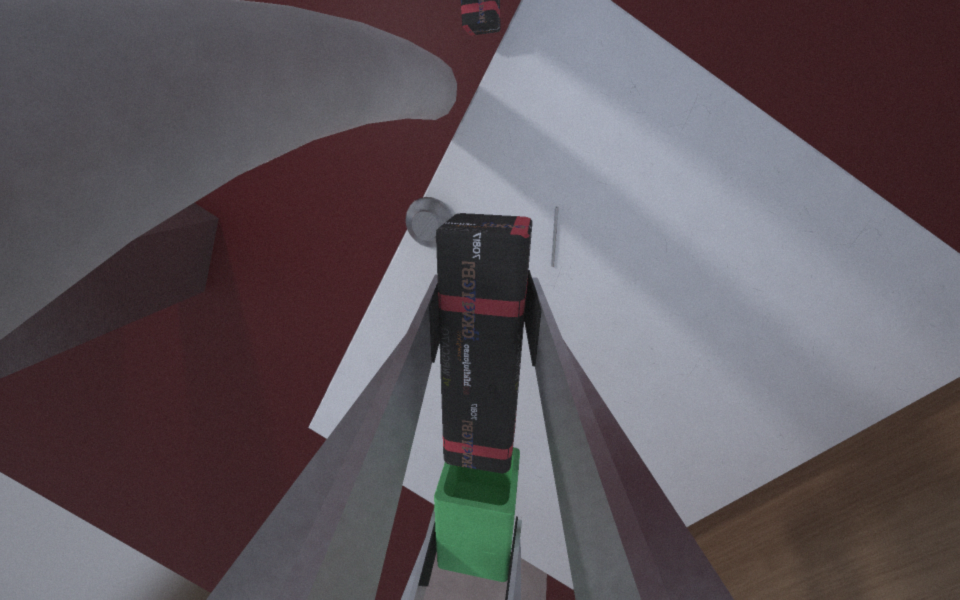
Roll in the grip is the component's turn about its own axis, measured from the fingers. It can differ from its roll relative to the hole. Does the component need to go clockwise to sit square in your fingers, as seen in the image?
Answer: No

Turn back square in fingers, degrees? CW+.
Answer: -8.4°

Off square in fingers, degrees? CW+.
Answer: +8.4°
